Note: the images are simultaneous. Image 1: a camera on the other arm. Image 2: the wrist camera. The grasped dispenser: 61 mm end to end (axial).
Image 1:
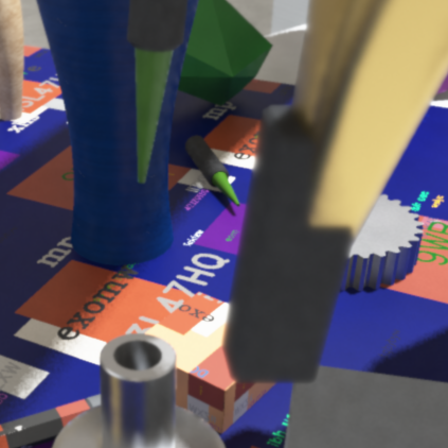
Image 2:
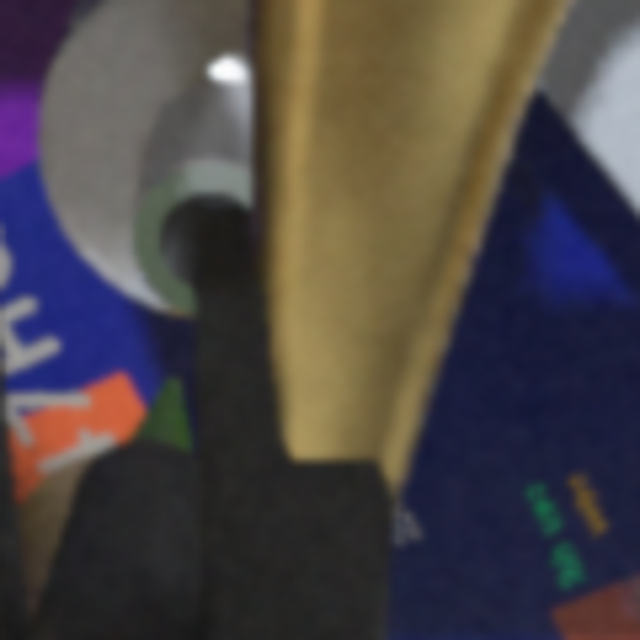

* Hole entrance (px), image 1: (137, 355)
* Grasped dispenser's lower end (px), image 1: (141, 181)
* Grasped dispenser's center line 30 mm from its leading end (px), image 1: (157, 12)
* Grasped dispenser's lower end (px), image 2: (172, 385)
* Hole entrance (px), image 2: (211, 241)
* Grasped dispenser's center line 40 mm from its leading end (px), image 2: (126, 603)
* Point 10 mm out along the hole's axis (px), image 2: (208, 280)
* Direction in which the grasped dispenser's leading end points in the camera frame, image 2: [0.02, -0.42, 0.91]
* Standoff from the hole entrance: 37.7 mm
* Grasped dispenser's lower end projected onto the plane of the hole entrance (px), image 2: (192, 218)
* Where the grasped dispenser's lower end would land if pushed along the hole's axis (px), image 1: (141, 346)
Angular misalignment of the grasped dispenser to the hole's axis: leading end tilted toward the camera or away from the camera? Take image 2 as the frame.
Away
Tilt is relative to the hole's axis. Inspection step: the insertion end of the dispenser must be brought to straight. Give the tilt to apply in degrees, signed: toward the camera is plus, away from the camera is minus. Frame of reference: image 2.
7°
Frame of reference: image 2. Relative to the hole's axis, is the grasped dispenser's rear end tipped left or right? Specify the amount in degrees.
Left, 1°
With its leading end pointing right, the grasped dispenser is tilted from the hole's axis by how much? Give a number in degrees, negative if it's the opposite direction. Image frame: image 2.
1
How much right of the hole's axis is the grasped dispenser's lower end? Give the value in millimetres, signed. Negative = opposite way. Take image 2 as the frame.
-2.0
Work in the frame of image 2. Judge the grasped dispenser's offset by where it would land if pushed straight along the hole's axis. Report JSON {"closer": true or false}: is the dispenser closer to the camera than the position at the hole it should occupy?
{"closer": true}
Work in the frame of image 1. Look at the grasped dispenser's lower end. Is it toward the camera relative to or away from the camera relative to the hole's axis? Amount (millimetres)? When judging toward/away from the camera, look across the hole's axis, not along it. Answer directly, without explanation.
Away, 2.8 mm
